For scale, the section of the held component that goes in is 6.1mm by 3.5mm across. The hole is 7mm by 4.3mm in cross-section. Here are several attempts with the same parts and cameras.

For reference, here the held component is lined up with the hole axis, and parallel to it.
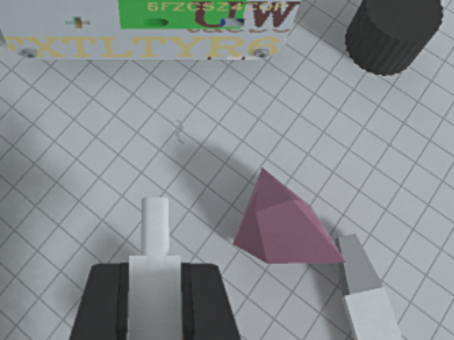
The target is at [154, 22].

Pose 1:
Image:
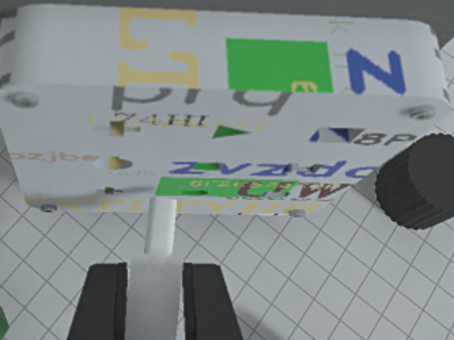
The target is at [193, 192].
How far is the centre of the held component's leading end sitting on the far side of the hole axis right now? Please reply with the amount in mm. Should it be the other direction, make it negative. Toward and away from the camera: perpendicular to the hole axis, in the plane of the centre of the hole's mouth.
-6.4

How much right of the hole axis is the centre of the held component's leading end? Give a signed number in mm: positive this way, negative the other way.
-6.9

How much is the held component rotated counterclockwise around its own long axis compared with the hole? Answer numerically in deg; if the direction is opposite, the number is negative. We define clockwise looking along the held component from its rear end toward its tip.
+4

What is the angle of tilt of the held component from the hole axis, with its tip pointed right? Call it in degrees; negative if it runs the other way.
+6

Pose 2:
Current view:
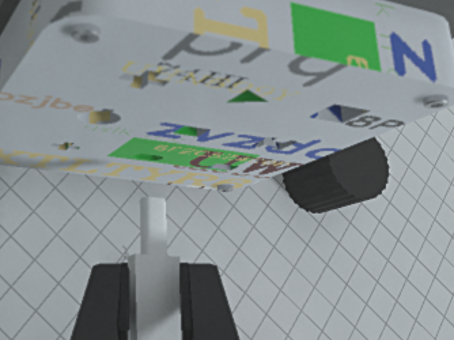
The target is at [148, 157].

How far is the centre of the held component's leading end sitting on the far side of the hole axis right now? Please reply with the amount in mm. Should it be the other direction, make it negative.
+1.7

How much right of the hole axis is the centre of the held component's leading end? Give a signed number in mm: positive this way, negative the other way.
+1.1

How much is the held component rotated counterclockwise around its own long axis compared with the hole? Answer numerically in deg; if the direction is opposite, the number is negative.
-5

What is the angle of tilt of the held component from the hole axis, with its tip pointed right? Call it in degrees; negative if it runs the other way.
-3

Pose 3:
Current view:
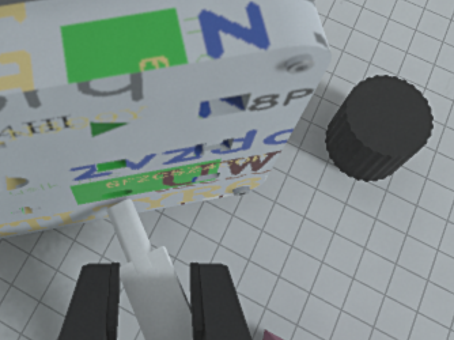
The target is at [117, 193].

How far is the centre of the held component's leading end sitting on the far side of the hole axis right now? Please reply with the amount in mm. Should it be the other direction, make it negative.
+5.6

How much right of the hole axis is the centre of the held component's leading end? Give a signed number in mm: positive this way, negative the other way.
0.0

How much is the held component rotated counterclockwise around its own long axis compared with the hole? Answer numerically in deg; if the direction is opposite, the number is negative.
+13

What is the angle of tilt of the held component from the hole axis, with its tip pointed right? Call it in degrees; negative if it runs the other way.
-13

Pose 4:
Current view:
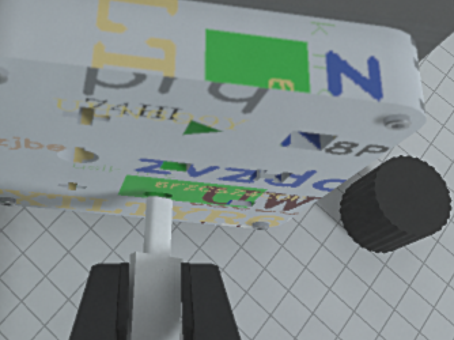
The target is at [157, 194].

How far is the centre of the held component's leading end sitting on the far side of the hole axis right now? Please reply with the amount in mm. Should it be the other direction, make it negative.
-2.6

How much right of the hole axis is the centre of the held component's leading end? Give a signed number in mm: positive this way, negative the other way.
+0.5

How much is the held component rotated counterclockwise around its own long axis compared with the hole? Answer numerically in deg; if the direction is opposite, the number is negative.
-16

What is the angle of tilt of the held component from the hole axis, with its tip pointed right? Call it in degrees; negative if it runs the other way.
0

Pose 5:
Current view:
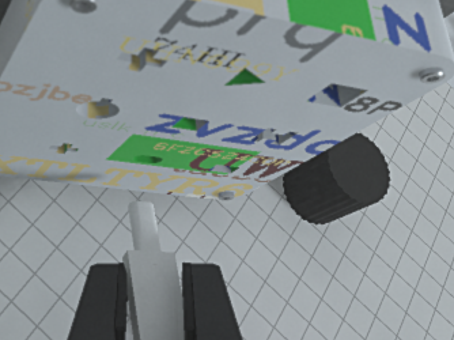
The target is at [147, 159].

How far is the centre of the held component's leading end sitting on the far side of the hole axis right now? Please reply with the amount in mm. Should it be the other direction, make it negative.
+7.9

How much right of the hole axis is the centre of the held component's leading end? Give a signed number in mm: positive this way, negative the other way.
-1.8

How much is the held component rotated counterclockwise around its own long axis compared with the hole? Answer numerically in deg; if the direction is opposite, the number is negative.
0

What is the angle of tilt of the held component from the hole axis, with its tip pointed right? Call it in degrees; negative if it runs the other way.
-7
